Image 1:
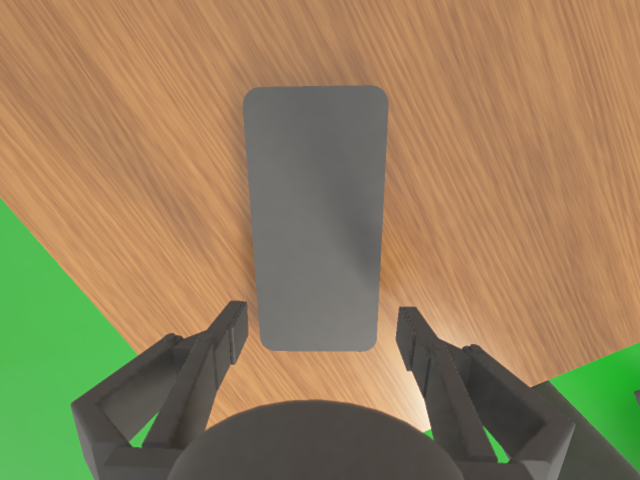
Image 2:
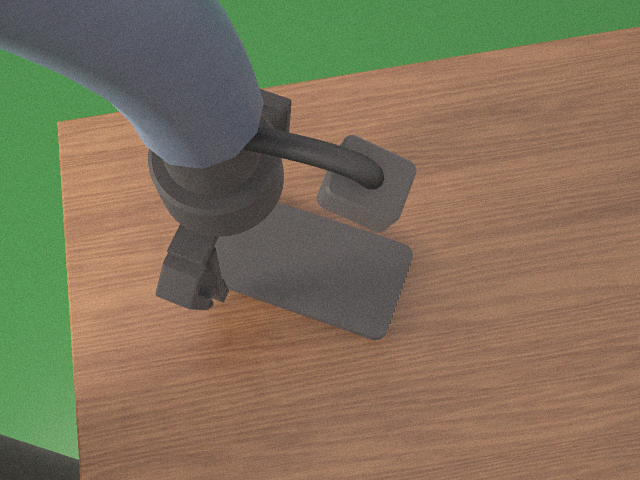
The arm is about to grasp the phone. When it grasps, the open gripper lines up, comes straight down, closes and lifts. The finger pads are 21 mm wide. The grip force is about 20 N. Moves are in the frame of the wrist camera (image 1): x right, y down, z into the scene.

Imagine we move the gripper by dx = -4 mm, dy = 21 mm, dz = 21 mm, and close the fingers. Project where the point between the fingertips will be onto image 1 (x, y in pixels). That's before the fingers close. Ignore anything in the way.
(315, 345)

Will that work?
No.

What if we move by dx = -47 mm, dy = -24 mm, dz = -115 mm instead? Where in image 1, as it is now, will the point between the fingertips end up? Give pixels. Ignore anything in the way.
(42, 363)
